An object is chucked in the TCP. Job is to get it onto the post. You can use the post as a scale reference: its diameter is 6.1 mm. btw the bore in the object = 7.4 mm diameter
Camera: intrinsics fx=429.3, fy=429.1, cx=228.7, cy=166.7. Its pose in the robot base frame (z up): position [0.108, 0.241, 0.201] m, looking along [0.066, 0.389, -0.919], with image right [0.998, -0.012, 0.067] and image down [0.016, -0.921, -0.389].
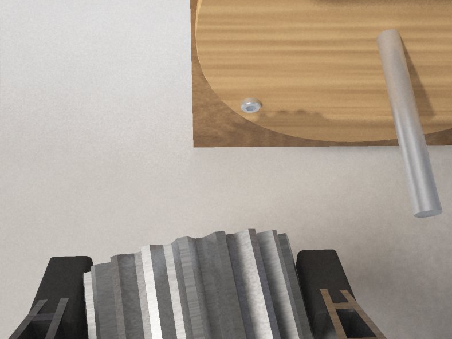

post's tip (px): (428, 213)
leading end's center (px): (189, 260)
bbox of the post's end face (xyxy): [414, 209, 442, 217]
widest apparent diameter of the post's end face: 29 px
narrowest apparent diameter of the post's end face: 6 px
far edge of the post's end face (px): (425, 217)
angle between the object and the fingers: 36°
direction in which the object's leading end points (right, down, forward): [-0.20, -0.91, 0.37]
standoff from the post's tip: 6.5 mm
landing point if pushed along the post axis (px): (189, 234)
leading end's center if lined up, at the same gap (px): (434, 241)

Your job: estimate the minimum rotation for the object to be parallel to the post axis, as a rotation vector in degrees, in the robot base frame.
[0, 0, -9]

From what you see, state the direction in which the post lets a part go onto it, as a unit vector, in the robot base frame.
[-0.03, 1.00, 0.00]

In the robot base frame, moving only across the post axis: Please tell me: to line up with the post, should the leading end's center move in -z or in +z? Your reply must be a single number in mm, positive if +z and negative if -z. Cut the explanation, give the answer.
14.5

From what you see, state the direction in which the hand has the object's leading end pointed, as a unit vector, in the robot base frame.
[-0.19, 0.98, 0.00]

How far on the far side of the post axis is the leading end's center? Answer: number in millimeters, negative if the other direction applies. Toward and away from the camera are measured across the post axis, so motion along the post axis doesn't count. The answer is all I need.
0.1

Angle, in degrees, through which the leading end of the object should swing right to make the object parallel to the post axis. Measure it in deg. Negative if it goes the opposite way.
9

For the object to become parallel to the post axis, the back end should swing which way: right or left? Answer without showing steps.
left

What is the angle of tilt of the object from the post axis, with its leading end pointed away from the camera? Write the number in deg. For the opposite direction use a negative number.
-2

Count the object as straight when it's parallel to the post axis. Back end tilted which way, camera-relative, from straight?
Away from the camera.

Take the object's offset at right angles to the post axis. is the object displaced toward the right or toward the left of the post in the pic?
toward the left
